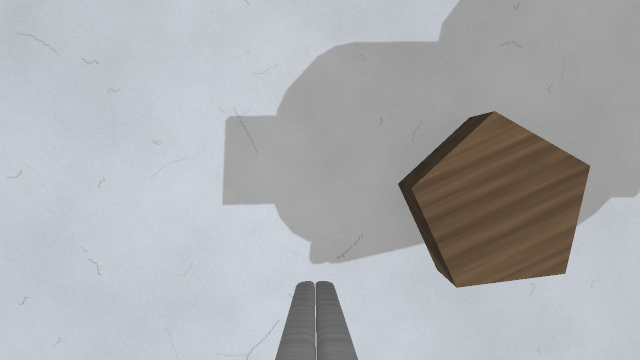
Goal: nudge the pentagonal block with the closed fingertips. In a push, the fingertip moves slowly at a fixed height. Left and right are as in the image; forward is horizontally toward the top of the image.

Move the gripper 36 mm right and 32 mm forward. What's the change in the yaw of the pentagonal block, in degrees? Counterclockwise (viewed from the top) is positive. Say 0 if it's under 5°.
-20
